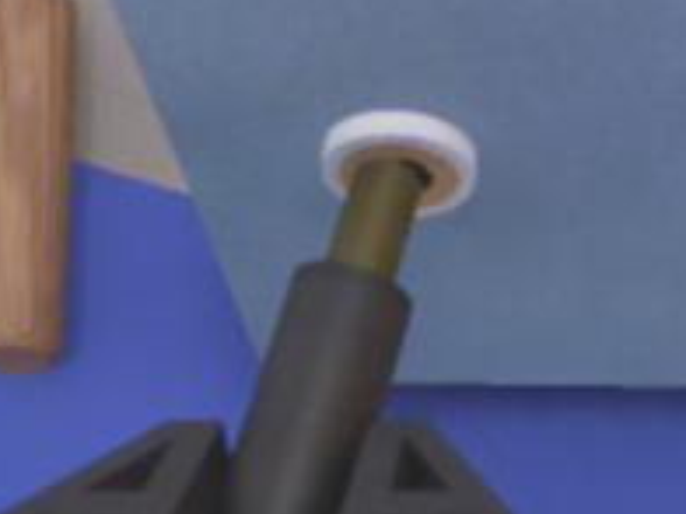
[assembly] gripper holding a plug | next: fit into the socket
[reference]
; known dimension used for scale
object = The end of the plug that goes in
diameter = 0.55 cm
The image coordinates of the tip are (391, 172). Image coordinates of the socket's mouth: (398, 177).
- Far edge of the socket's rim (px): (397, 195)
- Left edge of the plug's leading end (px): (367, 165)
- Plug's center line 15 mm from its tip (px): (338, 339)
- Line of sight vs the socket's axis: 57.8°
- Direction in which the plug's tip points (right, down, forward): [0.20, -0.90, 0.39]
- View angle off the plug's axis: 59.3°
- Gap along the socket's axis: 3.0 mm
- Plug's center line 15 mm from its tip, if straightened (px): (381, 344)
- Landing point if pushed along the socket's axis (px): (393, 139)

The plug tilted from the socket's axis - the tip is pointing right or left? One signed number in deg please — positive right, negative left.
12.2

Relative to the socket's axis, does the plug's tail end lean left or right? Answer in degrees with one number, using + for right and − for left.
-12.2

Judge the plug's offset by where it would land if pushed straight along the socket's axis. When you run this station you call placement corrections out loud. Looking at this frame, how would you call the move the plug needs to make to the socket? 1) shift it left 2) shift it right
2

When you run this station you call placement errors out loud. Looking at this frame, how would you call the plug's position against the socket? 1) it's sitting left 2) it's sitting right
1

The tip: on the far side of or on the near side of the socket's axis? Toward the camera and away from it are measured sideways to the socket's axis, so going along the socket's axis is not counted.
Near side
